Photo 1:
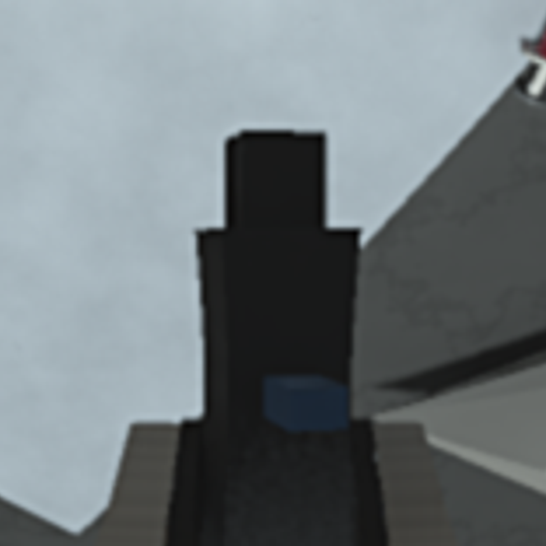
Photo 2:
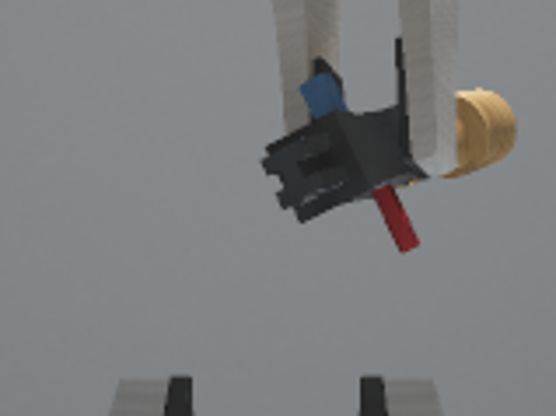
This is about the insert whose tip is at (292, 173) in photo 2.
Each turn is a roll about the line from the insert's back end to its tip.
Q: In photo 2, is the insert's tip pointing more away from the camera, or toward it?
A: Toward
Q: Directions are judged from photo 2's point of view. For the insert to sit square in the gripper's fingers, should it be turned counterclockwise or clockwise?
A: Clockwise
